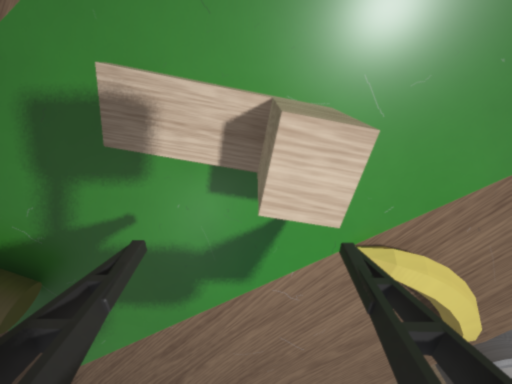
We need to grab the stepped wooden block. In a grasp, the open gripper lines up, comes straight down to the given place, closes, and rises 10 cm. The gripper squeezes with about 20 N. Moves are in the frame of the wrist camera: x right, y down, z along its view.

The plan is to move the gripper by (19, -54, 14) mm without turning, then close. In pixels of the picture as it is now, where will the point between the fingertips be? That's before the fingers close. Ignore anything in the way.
(278, 142)

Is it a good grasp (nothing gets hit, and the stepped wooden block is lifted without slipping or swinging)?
Yes

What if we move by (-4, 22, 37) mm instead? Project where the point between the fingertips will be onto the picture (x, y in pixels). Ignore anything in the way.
(239, 267)

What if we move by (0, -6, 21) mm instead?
(245, 228)
